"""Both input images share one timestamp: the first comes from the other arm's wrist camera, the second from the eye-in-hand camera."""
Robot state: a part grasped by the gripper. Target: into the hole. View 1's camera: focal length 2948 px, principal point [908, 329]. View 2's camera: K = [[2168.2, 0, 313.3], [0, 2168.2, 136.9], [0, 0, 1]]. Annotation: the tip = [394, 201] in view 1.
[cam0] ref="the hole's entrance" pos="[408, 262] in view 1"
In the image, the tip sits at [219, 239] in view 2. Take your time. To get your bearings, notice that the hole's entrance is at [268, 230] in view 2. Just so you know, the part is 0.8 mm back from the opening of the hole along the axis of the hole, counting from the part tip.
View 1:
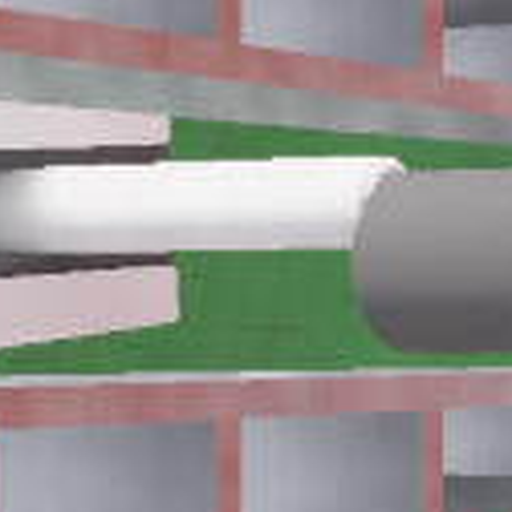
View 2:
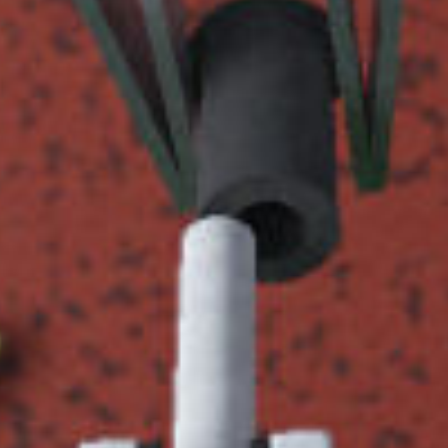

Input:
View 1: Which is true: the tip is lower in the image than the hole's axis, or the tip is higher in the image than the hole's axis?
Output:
higher
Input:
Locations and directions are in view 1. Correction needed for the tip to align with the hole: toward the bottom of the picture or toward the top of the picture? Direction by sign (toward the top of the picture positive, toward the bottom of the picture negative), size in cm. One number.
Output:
-0.4
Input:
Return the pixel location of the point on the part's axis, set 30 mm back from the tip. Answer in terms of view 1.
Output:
[32, 211]
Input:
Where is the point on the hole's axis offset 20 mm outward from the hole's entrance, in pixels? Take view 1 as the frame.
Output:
[161, 265]
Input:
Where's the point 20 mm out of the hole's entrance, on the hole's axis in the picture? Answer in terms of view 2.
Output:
[269, 410]
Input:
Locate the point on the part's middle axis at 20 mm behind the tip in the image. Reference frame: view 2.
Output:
[215, 421]
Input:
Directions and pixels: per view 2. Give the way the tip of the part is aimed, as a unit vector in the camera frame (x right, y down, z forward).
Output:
[-0.02, -0.61, 0.79]
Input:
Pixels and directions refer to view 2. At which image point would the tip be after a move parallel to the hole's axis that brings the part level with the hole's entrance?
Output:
[220, 232]
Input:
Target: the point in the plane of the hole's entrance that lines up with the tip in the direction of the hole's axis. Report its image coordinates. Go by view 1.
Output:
[405, 201]
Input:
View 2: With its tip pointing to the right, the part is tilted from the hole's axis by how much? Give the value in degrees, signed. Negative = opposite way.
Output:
0
